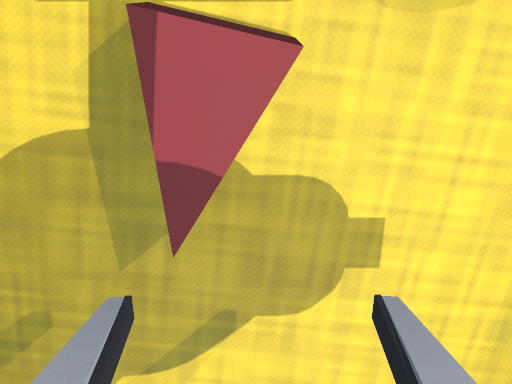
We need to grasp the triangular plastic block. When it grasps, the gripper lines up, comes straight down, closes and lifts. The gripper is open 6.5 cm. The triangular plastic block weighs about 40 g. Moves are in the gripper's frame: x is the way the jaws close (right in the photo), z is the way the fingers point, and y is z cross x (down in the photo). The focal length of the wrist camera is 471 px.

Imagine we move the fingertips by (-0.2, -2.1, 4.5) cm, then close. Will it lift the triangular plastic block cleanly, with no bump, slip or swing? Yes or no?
Yes

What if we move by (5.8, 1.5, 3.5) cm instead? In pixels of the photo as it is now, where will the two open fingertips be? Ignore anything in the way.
(326, 279) and (510, 279)
